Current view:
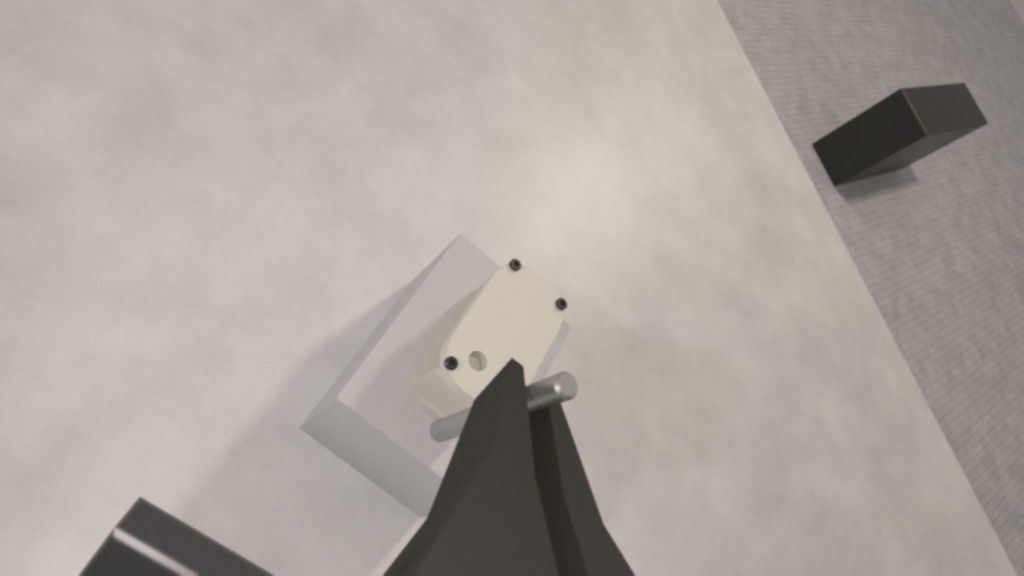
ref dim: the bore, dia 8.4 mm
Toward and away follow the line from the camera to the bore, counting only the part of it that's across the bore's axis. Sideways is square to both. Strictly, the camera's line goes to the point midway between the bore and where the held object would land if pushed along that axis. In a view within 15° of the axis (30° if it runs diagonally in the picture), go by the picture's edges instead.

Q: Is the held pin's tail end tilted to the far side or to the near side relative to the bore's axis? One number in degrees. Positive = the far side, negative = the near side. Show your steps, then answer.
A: Tip at [438, 431]
50 mm back along its center line: [521, 401]
If it were straight, that would be at [514, 395]
The difference has a component of 3.9 px to the far side
At about 3.12 px/mm, that's 3.9 / 3.12 = 1.2 mm
Its tail end leans asin(1.2 / 50) = 1° that way, so its tip points to the near side
Answer: 1

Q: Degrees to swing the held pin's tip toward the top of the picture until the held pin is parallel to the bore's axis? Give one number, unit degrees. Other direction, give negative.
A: -3

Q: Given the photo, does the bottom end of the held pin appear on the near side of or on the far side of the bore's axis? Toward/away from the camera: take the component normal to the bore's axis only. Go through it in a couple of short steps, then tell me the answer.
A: Tip at [438, 431], bore at [477, 361]
Gap along the axis ≈ 26.5 mm
Pushed straight in, it lands at [408, 445]
Its miss has a component of 101.3 px to the near side
Scale that way ≈ 2.37 px/mm
Offset = 101.3 / 2.37 = 42.7 mm
Answer: near side

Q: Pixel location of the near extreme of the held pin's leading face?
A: [431, 435]

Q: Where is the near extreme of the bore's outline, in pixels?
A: [469, 365]

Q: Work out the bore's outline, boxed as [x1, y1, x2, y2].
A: [468, 350, 487, 371]

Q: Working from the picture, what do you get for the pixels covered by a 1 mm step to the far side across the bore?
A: 2.1

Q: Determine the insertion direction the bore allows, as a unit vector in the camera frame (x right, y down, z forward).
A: [-0.50, 0.36, 0.79]

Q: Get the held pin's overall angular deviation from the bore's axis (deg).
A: 3°
